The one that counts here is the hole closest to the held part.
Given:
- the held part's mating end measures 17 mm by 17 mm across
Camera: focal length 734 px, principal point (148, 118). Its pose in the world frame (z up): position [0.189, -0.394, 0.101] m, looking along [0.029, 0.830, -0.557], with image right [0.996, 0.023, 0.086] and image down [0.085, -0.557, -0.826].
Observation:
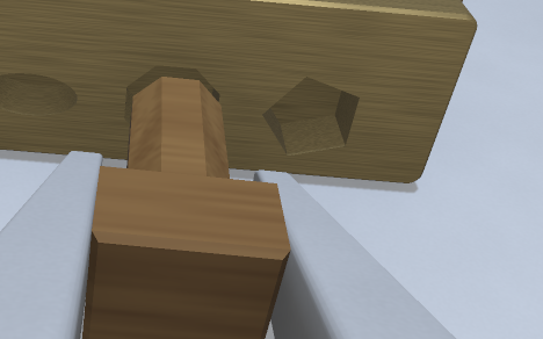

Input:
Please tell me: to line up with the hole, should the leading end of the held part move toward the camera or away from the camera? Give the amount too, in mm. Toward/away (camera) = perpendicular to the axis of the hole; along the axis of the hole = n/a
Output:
away, 5 mm
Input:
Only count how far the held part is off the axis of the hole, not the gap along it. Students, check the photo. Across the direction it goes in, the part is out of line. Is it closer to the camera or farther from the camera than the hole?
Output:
Closer
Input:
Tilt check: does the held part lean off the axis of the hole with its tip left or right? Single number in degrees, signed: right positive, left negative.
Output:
-0.2
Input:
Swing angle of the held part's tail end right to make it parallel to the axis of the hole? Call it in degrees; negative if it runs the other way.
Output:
-0.2
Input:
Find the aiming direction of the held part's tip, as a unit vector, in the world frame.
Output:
[0.00, 1.00, -0.02]
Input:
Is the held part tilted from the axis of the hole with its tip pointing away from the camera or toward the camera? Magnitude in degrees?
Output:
away, 1.1°
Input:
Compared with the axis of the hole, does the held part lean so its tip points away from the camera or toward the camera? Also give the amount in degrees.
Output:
away, 1.1°
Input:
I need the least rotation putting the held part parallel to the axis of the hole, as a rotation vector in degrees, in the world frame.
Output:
[1, 0, 0]
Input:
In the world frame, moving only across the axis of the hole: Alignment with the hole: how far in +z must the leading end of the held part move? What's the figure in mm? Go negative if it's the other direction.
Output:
-5
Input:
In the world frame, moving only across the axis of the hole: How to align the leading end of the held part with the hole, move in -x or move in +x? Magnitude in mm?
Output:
0 mm
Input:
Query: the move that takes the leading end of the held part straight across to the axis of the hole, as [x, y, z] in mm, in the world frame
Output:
[-0.1, 0.0, -4.7]
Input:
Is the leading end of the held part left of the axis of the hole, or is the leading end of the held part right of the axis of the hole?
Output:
right
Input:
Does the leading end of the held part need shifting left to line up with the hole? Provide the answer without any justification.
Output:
yes
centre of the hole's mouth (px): (171, 106)
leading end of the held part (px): (174, 116)
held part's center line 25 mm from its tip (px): (176, 197)
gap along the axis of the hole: 11 mm
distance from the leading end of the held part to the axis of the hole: 5 mm
